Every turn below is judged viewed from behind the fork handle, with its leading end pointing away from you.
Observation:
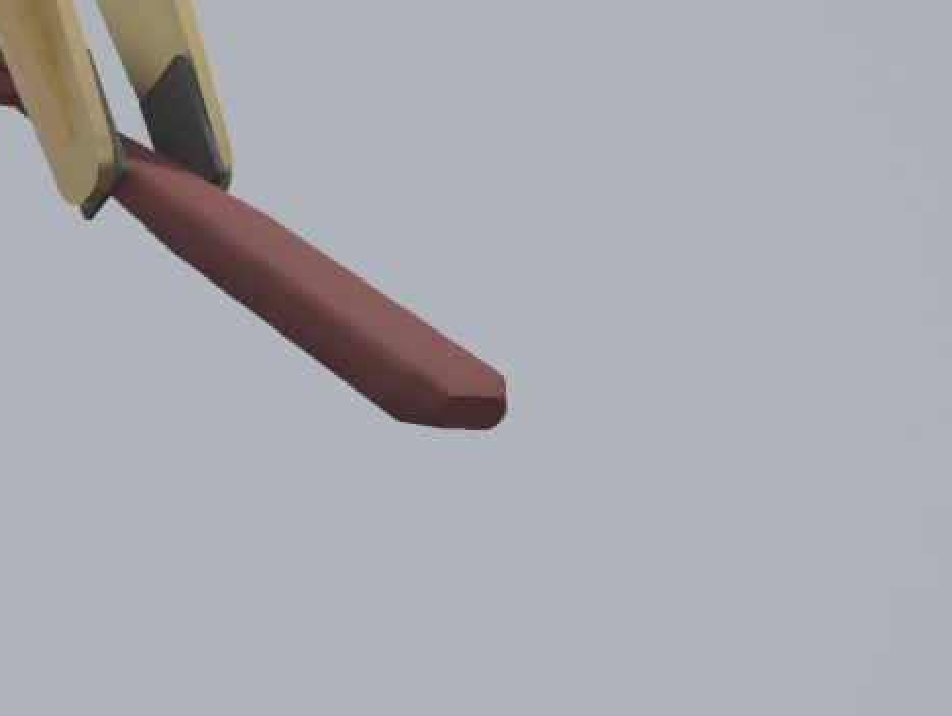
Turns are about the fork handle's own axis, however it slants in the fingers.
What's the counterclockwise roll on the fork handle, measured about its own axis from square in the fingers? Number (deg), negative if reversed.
+5
